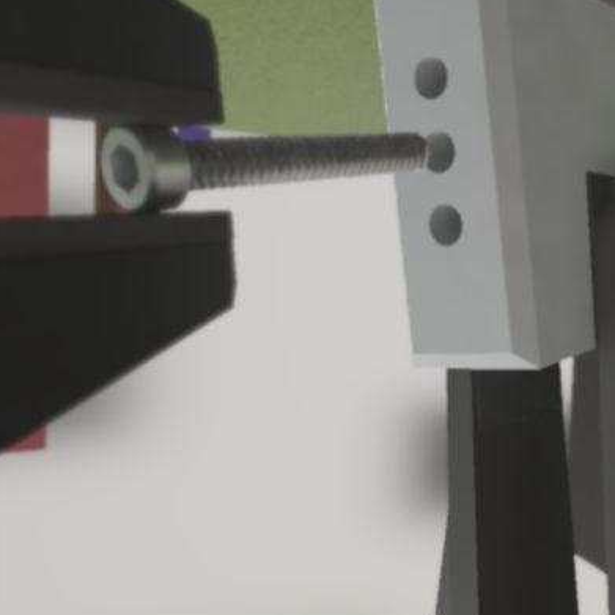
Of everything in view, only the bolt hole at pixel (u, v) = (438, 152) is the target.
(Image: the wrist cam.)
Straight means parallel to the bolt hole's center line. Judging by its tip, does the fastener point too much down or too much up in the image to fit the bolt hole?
up
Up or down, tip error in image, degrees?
Up 5.5°
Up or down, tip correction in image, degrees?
Down 5.5°
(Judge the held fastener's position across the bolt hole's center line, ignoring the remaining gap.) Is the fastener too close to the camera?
Yes.
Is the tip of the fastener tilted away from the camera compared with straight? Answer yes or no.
no
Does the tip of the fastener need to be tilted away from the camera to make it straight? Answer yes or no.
yes
